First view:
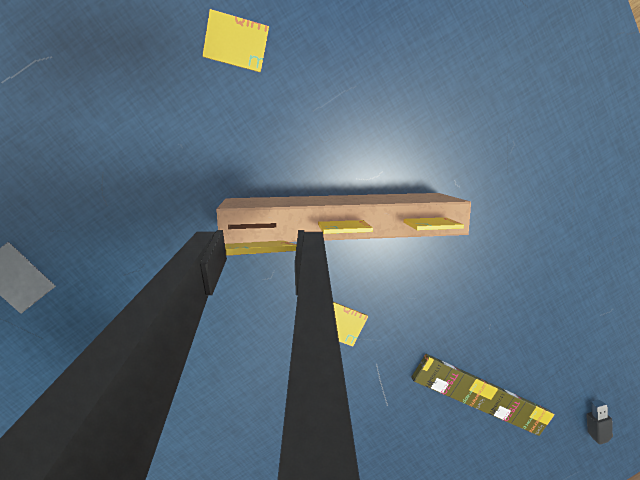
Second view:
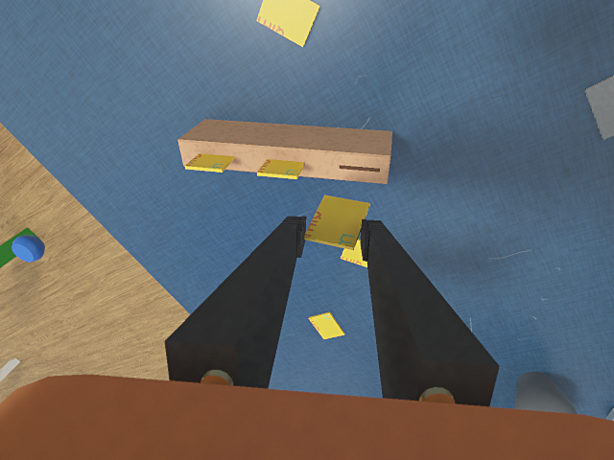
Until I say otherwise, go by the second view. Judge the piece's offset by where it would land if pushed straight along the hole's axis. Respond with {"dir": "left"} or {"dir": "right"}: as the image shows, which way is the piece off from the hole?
{"dir": "left"}
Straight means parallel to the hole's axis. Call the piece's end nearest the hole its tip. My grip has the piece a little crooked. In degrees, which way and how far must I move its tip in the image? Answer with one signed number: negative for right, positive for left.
6°
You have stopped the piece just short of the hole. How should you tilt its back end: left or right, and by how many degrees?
Right, 6°
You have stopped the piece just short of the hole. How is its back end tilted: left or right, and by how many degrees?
Left, 6°
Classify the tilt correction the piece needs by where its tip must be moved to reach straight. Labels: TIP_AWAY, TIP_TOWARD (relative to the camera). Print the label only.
TIP_AWAY
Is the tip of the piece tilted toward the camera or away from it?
toward
